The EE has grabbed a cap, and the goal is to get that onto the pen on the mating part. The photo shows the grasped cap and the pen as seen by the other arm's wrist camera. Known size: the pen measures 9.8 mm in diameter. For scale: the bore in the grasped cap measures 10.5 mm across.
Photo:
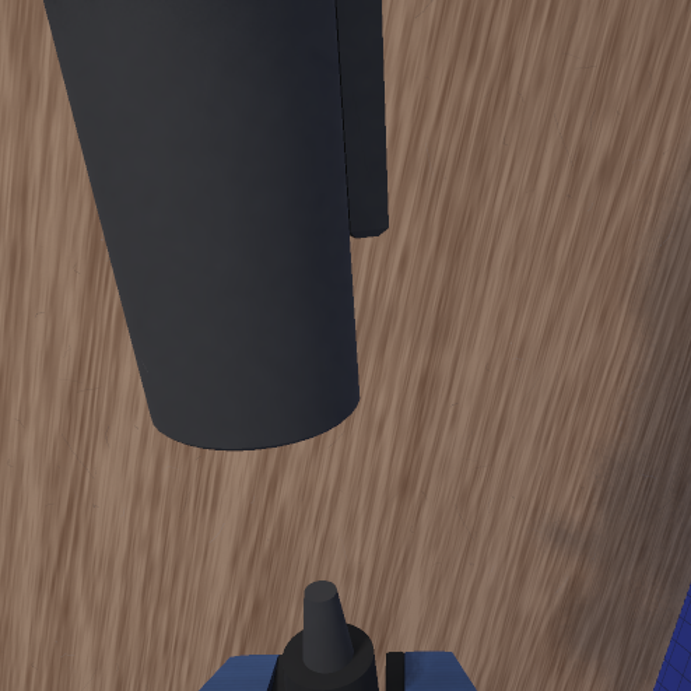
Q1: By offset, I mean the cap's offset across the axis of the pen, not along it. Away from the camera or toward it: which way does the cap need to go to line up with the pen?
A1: away
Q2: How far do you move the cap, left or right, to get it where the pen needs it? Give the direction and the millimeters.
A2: 3 mm right
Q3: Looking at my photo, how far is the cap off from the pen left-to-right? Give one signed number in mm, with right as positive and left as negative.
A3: -3 mm
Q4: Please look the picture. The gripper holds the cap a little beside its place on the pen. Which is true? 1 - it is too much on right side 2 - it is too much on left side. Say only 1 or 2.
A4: 2
